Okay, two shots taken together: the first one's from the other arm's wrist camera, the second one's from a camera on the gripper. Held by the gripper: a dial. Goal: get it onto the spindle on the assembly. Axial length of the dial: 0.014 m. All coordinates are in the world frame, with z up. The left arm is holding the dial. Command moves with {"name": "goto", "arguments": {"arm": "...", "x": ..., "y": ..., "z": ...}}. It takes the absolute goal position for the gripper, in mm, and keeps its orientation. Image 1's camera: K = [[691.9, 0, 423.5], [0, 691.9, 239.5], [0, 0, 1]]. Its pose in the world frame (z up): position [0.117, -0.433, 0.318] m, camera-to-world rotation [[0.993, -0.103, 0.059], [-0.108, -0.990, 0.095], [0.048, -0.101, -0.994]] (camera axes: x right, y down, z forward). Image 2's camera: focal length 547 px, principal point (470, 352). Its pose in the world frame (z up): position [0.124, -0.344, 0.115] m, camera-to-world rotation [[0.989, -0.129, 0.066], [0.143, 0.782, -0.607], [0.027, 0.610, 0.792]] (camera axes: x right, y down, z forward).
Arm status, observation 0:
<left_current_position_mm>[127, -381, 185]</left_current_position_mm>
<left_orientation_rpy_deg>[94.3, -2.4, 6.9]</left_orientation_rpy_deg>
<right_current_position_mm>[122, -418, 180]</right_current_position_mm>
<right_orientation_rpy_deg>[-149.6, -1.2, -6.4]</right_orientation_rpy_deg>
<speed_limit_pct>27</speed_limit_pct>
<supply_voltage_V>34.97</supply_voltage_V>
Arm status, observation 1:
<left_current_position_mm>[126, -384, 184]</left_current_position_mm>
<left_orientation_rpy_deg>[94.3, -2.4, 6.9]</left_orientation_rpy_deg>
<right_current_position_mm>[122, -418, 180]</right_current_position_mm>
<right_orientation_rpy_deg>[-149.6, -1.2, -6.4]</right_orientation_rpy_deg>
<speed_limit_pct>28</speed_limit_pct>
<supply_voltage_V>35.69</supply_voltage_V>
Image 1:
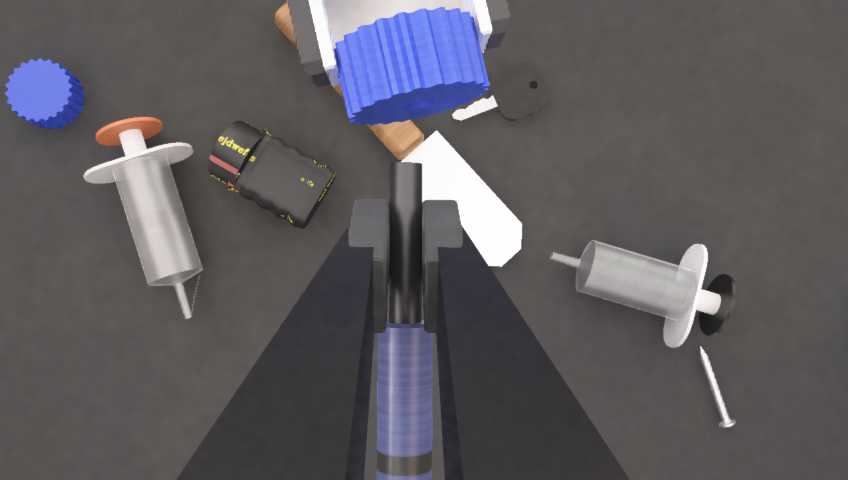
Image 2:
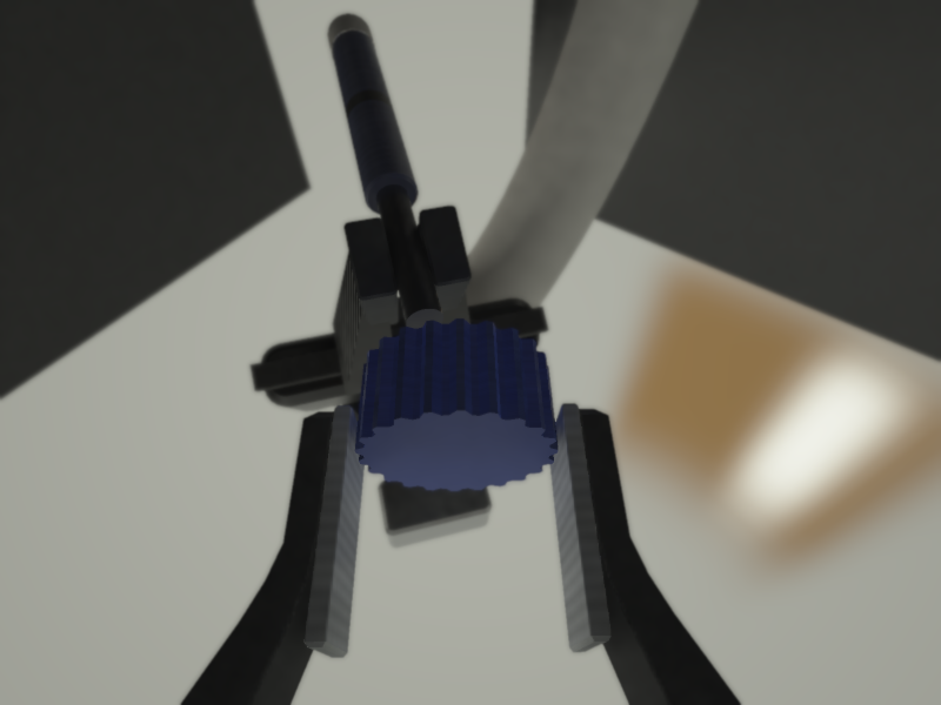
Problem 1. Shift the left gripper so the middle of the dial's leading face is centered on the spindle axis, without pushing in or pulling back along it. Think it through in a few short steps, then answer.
Now at [126, -384, 184]
Move by [-3, 0, 1]
x: 126 - 3 = 123
y: -384 + 0 = -384
z: 184 + 1 = 185
=> {"name": "goto", "arguments": {"arm": "left", "x": 123, "y": -384, "z": 185}}
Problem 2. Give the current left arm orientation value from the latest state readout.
[94.3, -2.4, 6.9]
